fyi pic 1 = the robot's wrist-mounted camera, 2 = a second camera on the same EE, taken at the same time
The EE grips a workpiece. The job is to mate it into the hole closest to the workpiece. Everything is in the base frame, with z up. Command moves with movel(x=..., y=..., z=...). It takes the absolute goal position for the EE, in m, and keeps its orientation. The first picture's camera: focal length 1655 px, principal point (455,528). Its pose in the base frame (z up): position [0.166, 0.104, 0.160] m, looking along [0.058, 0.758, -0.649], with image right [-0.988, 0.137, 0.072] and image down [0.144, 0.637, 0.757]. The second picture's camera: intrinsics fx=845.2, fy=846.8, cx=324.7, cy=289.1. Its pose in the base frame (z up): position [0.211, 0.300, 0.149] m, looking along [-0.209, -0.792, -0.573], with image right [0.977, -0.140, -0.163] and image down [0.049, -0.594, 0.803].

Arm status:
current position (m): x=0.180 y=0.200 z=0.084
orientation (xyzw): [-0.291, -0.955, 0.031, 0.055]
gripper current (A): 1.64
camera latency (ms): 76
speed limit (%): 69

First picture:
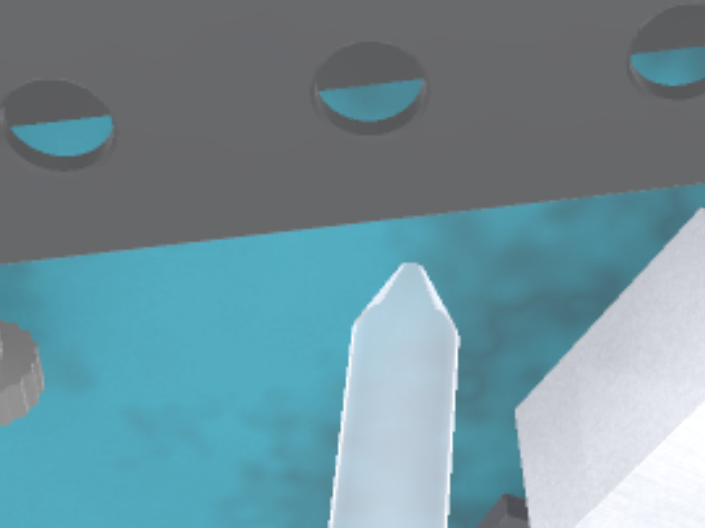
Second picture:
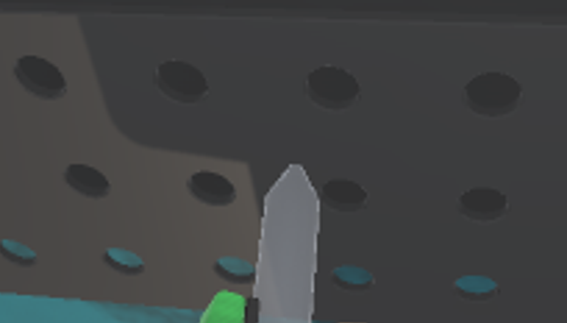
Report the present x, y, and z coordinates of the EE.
x=0.180 y=0.200 z=0.084
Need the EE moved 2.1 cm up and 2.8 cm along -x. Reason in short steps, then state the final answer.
Now at x=0.180 y=0.200 z=0.084
Move by x=-0.028 y=0.000 z=0.021
x: 0.180 - 0.028 = 0.152
y: 0.200 + 0.000 = 0.200
z: 0.084 + 0.021 = 0.105
So: movel(x=0.152, y=0.200, z=0.105)
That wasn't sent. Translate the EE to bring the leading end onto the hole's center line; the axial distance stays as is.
movel(x=0.182, y=0.197, z=0.084)
